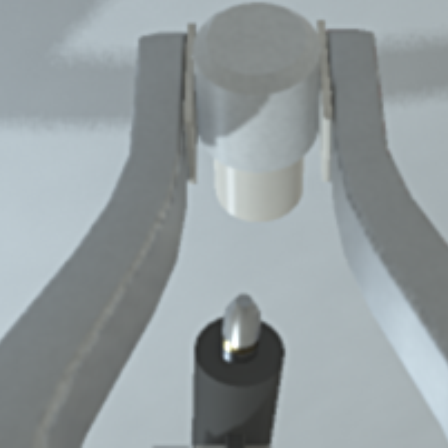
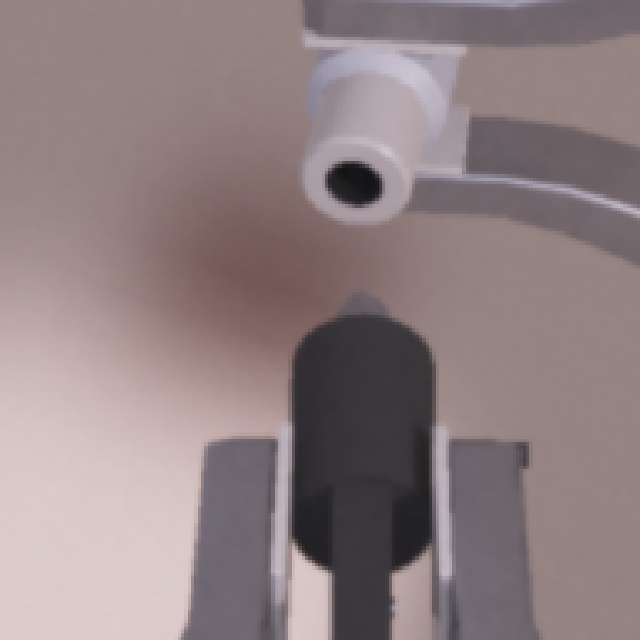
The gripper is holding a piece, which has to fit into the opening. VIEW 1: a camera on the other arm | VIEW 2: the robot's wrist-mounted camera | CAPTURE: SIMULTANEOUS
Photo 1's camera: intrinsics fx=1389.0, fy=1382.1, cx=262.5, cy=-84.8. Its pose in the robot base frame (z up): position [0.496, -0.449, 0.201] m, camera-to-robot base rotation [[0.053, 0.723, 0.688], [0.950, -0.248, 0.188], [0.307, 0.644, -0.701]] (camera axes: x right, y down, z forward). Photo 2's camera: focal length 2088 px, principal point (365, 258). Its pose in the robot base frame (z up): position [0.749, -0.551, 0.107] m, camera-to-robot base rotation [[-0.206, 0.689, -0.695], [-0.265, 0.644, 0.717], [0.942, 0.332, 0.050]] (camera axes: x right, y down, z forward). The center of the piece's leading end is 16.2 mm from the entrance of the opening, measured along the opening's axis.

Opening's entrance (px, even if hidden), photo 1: (259, 188)
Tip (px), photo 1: (244, 300)
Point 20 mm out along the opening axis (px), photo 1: (261, 292)
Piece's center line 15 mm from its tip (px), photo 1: (236, 386)
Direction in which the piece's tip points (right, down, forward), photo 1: [0.07, -0.85, -0.52]
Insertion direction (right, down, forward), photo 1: [-0.01, -0.75, -0.66]
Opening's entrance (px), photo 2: (354, 184)
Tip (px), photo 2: (363, 300)
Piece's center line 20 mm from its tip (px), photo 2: (362, 476)
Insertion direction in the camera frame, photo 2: [0.17, -0.66, 0.73]
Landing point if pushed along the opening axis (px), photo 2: (396, 169)
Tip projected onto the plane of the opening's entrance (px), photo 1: (241, 215)

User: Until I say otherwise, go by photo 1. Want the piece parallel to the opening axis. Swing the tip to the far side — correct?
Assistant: No

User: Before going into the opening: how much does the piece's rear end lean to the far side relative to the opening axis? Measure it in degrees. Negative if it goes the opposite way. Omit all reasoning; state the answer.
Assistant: -9.4

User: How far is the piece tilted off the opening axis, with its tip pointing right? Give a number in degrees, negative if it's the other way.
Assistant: +4.9

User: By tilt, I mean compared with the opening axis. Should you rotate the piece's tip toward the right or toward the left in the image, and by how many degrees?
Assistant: Toward the left, 4.9°

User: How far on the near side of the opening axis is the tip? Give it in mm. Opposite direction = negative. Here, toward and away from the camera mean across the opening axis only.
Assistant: +4

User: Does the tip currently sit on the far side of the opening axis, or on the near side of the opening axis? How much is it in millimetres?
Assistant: Near side, 4 mm

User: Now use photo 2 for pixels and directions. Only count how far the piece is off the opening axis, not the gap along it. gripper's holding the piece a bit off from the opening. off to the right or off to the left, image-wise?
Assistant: to the right

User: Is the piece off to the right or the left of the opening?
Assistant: It's off to the right.
